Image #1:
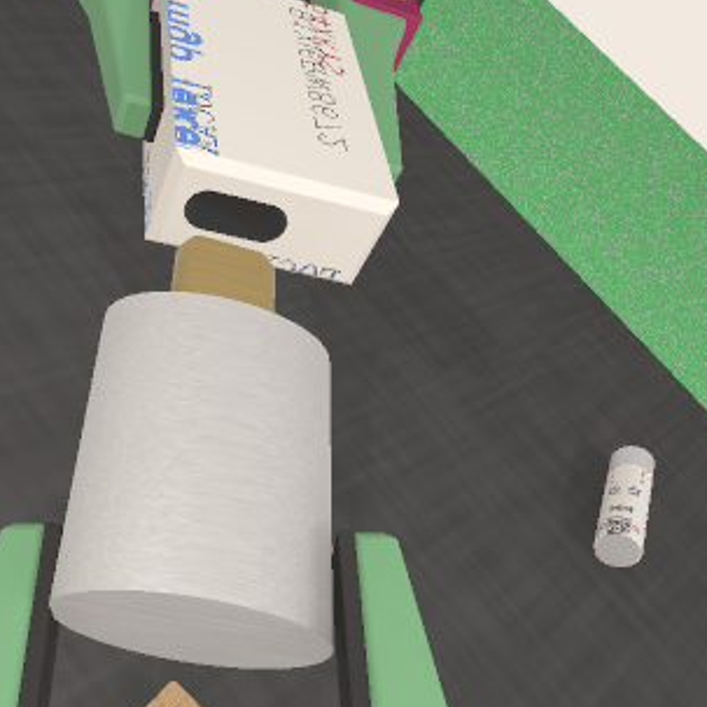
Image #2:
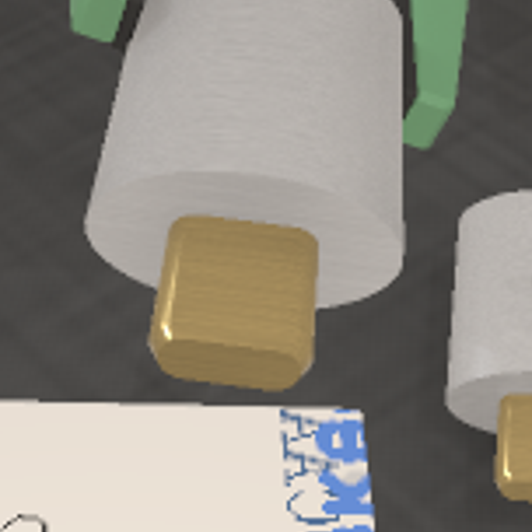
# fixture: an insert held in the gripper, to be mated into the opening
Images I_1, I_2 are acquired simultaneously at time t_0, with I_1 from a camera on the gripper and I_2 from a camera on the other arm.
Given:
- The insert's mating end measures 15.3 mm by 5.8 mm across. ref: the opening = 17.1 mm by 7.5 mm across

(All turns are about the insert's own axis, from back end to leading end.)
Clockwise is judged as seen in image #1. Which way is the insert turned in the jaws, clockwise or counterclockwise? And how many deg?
Clockwise, 15 degrees
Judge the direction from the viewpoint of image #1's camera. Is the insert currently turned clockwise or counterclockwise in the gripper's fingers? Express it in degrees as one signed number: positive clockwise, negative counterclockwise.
15
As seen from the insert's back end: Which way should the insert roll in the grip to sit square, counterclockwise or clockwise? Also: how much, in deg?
Counterclockwise, 15 degrees
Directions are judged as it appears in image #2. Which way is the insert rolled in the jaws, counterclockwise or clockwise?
Counterclockwise
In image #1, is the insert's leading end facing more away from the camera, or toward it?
Away
